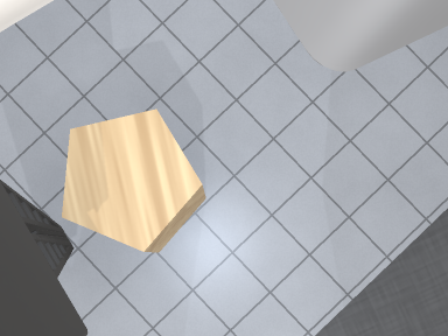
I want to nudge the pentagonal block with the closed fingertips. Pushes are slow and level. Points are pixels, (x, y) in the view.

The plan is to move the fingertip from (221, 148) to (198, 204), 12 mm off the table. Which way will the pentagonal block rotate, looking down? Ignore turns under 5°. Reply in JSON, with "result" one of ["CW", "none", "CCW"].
{"result": "CW"}

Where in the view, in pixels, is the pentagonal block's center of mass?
(137, 186)

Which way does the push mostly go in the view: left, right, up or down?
down
